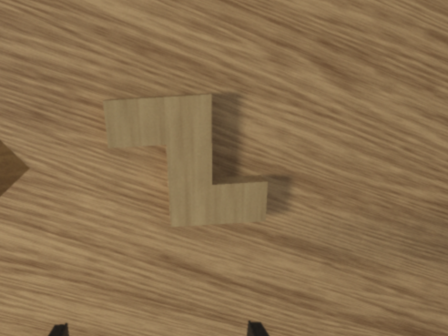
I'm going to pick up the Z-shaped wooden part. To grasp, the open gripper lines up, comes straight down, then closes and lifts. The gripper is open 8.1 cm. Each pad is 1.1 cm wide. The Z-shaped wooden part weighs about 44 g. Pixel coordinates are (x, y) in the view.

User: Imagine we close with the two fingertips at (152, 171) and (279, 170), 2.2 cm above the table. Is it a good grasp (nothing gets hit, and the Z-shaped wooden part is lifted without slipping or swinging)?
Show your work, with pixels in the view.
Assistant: Way in: clear.
Between the pads: nothing. They close 0.6 cm short of it.
Answer: No.
